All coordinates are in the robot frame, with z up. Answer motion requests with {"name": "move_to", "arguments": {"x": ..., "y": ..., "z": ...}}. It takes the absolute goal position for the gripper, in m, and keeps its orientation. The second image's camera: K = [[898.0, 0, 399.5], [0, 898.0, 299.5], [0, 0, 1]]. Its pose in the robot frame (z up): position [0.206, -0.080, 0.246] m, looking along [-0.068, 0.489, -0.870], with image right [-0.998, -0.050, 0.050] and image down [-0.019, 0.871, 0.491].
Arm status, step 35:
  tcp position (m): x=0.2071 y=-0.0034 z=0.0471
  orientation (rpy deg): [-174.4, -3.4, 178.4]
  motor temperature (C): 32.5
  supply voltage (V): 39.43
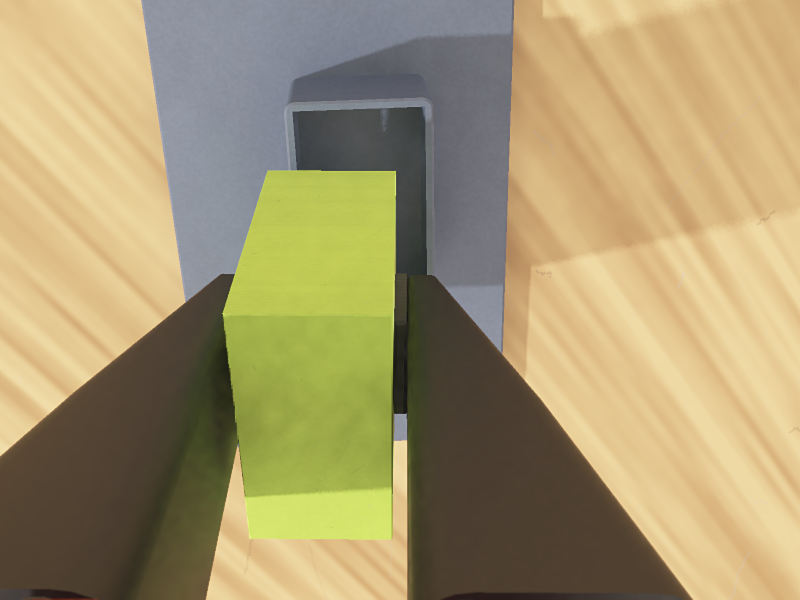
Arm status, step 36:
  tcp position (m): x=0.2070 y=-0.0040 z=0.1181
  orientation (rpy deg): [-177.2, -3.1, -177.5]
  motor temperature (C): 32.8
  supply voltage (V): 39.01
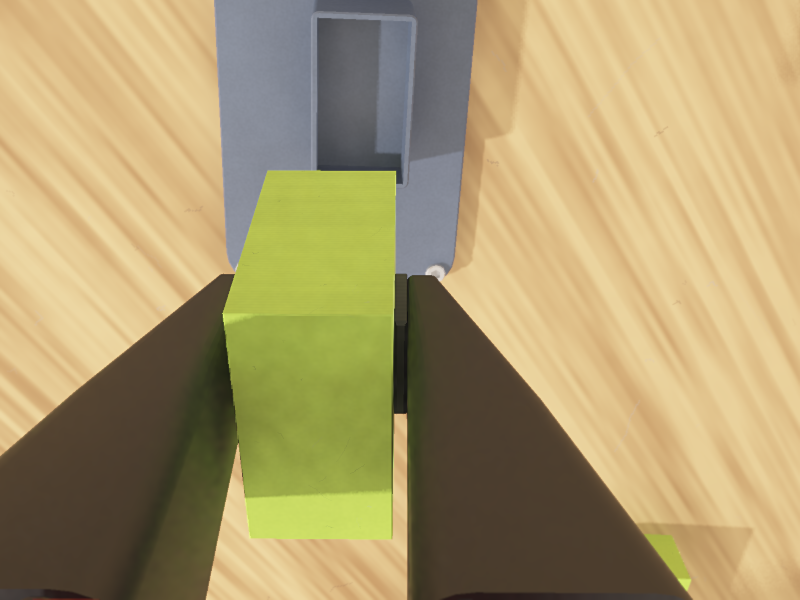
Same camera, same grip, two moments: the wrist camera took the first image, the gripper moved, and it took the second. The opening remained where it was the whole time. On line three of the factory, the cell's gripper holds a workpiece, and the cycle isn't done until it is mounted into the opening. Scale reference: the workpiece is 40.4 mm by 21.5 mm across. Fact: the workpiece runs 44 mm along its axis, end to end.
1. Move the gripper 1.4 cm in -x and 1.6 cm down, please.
{"name": "move_to", "arguments": {"x": 0.1930, "y": -0.0040, "z": 0.1021}}
